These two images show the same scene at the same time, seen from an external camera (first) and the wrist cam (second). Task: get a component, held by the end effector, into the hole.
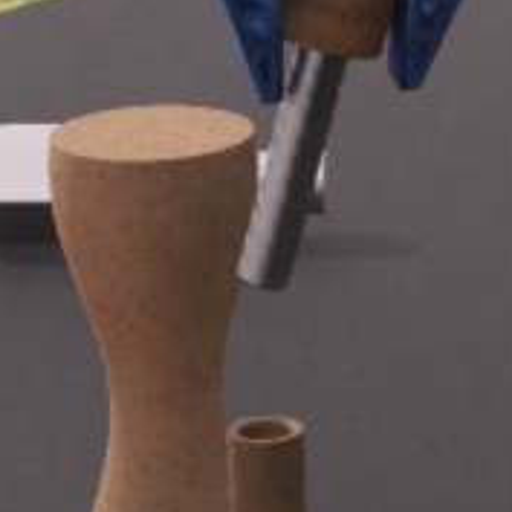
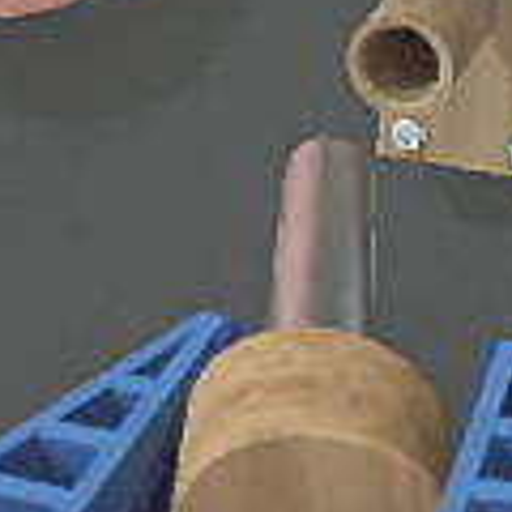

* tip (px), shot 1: (261, 283)
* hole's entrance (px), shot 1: (265, 429)
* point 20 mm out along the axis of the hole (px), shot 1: (260, 322)
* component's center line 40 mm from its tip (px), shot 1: (319, 65)
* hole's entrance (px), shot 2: (399, 66)
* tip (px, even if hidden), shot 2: (330, 173)
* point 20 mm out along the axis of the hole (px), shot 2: (349, 129)
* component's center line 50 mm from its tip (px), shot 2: (316, 478)
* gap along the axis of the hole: 27.6 mm
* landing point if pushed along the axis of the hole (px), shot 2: (401, 80)
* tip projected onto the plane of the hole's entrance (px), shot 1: (268, 432)
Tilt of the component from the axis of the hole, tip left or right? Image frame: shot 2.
left
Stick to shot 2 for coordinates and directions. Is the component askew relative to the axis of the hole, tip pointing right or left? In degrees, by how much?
left, 16.6 degrees
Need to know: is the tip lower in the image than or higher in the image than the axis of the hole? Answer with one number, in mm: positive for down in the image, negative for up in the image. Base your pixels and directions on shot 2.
1.9
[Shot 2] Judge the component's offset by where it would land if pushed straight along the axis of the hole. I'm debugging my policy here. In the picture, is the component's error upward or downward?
Downward
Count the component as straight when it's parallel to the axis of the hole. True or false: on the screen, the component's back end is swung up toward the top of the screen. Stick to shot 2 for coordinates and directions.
False
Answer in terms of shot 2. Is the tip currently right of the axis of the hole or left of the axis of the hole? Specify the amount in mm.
right, 0.1 mm
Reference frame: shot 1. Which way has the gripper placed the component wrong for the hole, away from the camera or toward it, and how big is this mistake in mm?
Toward the camera, 1.8 mm.
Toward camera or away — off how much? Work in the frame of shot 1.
1.8 mm toward the camera.
